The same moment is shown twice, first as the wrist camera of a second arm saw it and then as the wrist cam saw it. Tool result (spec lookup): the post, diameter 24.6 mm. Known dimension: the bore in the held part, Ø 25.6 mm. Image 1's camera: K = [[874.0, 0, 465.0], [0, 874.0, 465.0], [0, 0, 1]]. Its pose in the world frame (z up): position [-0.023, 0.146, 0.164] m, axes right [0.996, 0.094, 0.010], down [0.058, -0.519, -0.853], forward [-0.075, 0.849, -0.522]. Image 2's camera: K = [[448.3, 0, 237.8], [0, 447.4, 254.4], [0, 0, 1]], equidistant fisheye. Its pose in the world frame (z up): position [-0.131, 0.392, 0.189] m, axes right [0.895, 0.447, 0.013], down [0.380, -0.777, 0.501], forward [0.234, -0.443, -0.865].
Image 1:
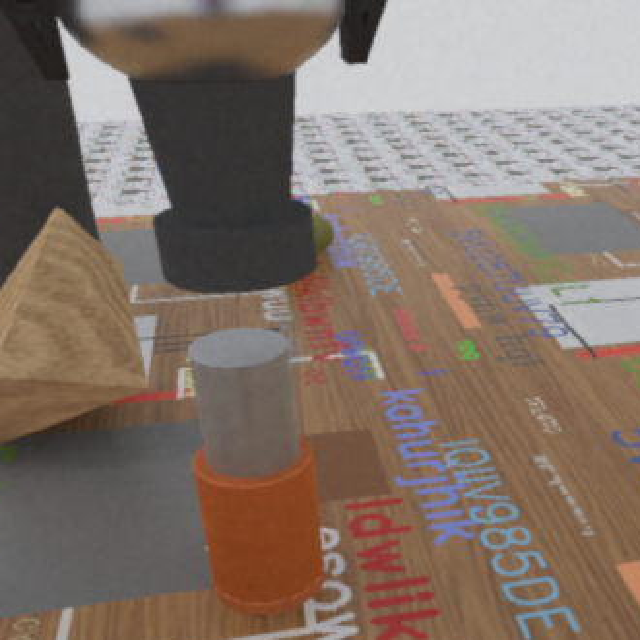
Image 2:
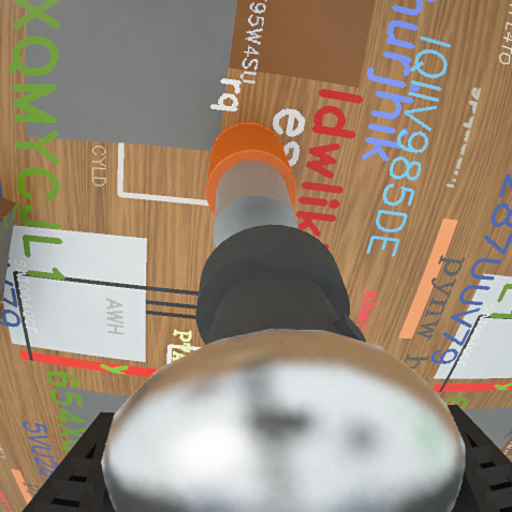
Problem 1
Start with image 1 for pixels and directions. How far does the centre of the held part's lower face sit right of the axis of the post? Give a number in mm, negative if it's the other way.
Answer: +3.1
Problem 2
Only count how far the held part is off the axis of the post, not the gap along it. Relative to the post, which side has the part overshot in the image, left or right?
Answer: Right
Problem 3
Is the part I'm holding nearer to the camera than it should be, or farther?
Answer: It's nearer than it should be.
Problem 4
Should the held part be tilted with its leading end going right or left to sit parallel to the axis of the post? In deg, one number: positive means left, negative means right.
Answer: +1
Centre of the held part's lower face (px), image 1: (241, 269)
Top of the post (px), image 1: (238, 346)
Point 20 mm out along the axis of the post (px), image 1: (227, 268)
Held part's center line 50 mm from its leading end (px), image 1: (207, 32)
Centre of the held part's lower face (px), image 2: (270, 287)
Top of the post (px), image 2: (255, 234)
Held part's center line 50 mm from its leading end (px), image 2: (287, 451)
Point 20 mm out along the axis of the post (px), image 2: (259, 272)
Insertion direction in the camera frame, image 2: [-0.01, -0.50, 0.87]
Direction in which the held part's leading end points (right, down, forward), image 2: [0.00, -0.48, 0.88]
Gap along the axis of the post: 20.9 mm
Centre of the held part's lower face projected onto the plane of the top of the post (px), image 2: (264, 247)
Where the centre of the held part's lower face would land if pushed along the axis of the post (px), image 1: (252, 351)
